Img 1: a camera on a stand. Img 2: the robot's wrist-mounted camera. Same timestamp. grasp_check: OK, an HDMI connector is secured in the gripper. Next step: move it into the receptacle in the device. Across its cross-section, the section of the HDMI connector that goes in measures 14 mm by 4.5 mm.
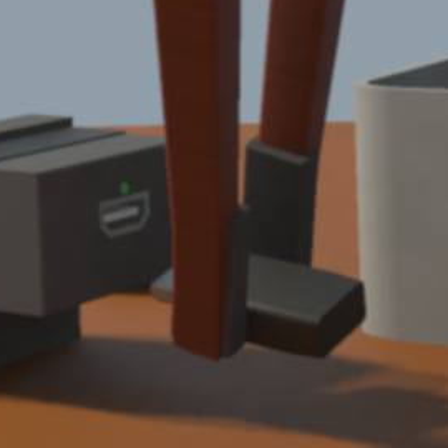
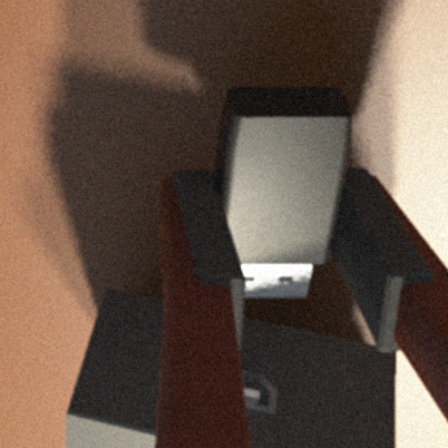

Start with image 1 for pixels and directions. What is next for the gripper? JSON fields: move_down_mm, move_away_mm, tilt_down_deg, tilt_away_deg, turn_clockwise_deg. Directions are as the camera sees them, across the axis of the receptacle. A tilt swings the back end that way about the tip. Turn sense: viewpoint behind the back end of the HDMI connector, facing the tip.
{"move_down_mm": -11.4, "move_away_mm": 0.7, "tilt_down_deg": -6, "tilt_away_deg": -3, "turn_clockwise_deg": 16}
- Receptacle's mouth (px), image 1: [124, 214]
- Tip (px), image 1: [170, 279]
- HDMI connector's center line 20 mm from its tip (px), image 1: [261, 300]
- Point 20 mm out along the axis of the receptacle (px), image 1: [211, 223]
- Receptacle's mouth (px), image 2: [225, 384]
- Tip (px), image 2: [261, 288]
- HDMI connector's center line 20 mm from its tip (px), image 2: [275, 193]
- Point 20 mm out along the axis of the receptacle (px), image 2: [238, 305]
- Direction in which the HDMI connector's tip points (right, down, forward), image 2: [-0.01, 0.86, 0.51]
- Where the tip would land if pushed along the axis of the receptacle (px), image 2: [252, 336]
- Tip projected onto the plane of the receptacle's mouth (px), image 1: [117, 273]

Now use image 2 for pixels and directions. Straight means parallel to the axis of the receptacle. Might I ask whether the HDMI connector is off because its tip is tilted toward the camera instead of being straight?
Yes

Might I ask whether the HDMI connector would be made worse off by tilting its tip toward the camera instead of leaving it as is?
Yes
